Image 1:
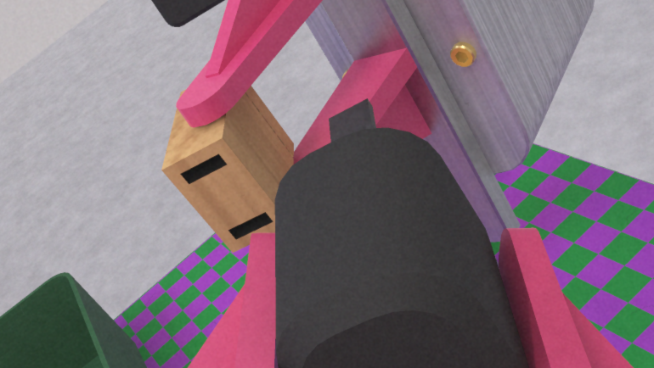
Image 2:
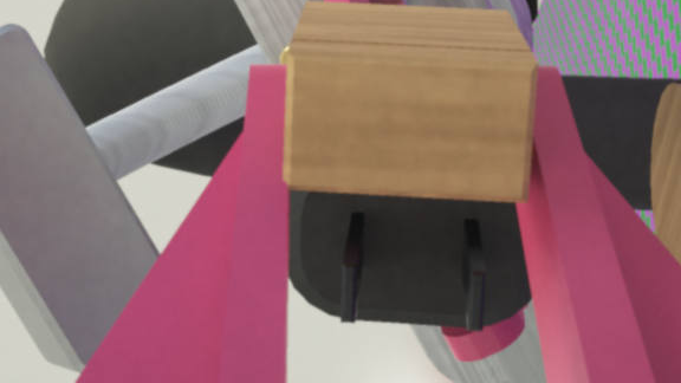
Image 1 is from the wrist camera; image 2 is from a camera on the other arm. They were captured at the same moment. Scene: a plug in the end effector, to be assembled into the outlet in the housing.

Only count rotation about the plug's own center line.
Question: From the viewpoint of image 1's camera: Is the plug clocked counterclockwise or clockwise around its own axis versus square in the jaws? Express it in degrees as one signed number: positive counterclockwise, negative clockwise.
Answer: 30

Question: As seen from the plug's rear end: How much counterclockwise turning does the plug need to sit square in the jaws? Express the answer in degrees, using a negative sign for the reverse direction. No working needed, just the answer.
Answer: -30
